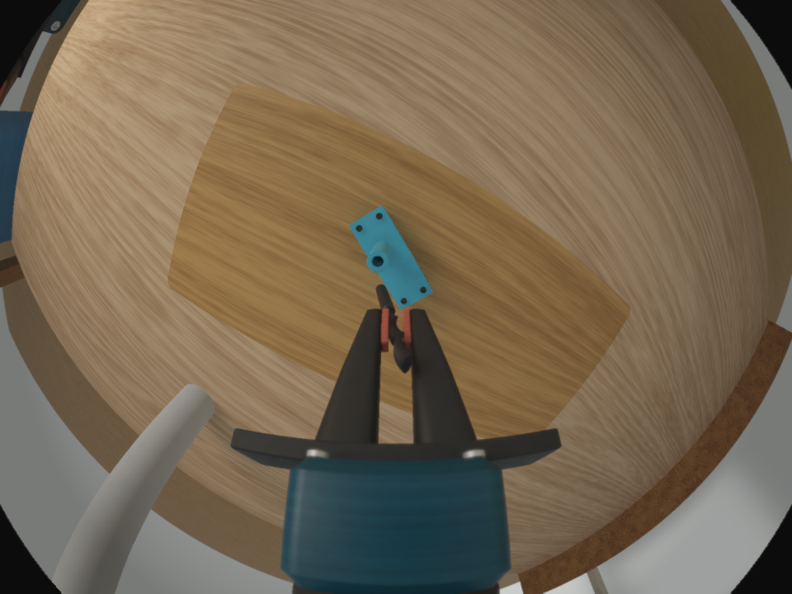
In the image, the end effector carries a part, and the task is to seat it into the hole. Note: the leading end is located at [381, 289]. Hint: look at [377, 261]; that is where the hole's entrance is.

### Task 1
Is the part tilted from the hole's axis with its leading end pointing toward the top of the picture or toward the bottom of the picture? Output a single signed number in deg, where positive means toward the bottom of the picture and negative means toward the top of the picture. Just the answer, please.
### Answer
0

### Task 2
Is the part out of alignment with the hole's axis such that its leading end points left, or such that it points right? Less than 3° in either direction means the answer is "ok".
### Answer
Left

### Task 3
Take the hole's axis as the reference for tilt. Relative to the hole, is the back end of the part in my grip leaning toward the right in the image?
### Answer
Yes

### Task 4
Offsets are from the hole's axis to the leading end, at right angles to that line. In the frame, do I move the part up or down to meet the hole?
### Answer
up
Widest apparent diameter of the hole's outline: 11 px
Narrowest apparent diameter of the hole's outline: 11 px
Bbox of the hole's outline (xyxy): [372, 256, 383, 267]
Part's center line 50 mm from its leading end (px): [393, 326]
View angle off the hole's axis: 11°
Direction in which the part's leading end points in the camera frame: [-0.14, -0.30, 0.94]

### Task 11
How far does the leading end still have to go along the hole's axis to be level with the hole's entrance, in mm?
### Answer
Unclear when looking along the axis: about 0 to 12 mm. A side view would settle it.
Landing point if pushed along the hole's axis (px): [381, 287]
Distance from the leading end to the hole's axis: 14.5 mm
